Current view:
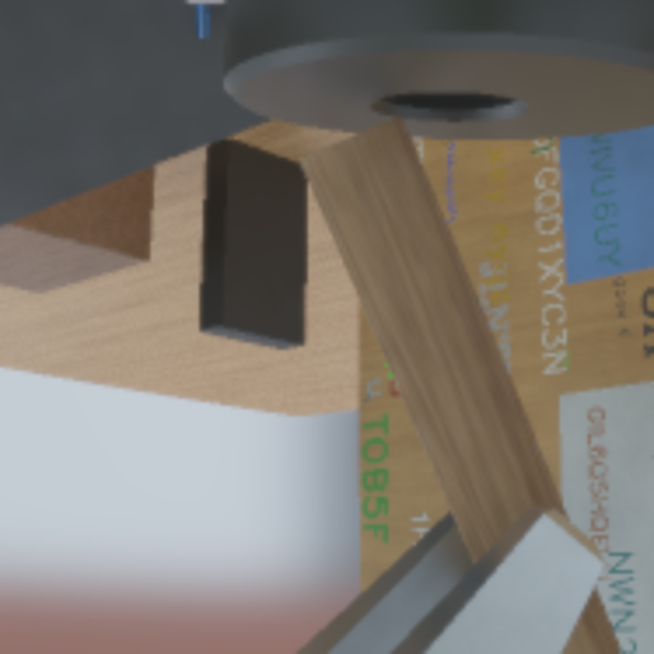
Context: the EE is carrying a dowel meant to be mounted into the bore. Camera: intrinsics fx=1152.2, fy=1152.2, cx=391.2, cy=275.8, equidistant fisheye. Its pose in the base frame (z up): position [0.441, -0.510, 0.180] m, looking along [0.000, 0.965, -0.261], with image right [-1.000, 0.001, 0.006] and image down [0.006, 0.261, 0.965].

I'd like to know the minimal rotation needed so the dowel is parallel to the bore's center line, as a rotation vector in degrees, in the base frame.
[9, 23, -6]
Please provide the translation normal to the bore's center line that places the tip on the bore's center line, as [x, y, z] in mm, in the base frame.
[-11.9, 1.7, -0.1]
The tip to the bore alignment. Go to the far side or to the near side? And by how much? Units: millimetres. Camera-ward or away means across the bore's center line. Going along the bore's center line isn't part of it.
Unclear from this view: somewhere between 2.0 mm to the near side and 8.0 mm to the far side. I'd look again from closer, or from another side.
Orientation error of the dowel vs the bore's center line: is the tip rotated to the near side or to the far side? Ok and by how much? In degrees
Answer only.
9.5° to the near side
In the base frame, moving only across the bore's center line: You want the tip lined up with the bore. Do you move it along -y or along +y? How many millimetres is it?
Hard to tell from this view: probably between 2.0 mm -y and 8.0 mm +y. A closer look or another angle would help.
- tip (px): (350,137)
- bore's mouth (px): (449,107)
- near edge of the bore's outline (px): (452,94)
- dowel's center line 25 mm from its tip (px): (431,327)
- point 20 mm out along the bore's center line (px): (446,271)
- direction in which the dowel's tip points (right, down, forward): [-0.39, -0.91, -0.11]
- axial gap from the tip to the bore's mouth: 4.2 mm
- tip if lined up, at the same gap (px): (448,141)
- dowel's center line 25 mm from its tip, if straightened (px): (346,346)
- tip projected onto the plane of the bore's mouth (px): (351,103)
